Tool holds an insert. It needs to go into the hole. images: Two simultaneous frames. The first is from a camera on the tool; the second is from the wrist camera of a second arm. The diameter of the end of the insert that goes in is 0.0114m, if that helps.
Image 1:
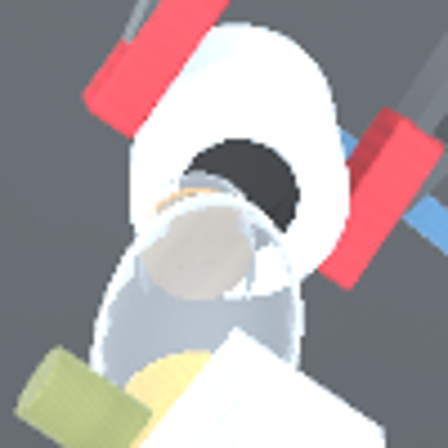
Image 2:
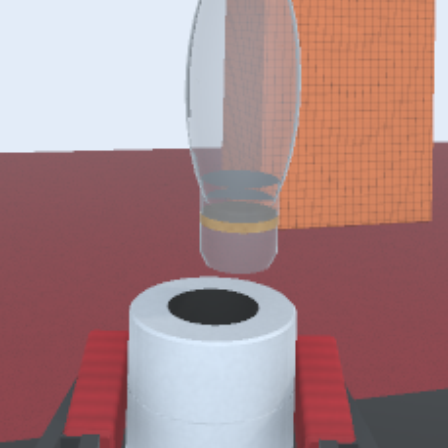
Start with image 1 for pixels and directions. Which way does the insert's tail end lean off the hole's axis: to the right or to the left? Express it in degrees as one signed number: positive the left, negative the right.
0
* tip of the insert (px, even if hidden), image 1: (197, 217)
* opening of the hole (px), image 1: (239, 196)
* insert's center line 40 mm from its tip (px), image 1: (195, 413)
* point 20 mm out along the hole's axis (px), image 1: (242, 277)
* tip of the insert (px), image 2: (237, 262)
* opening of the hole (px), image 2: (213, 305)
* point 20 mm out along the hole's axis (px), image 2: (217, 164)
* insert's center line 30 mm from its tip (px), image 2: (243, 55)
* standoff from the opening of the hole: 5.3 mm
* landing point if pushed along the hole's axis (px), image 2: (236, 299)
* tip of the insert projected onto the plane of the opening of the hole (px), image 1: (198, 197)
